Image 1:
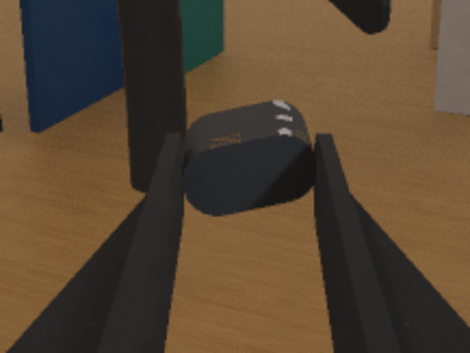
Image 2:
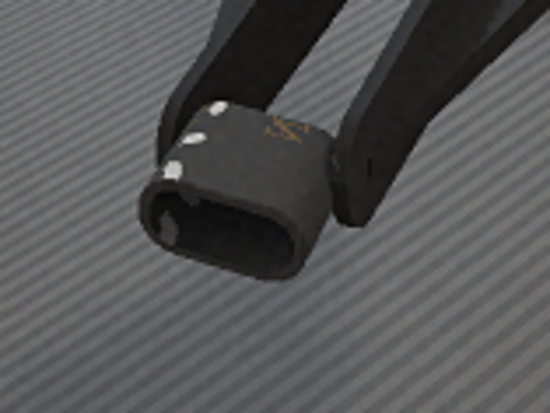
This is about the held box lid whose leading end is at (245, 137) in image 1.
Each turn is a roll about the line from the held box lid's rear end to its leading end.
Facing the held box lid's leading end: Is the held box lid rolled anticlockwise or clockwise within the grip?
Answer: clockwise
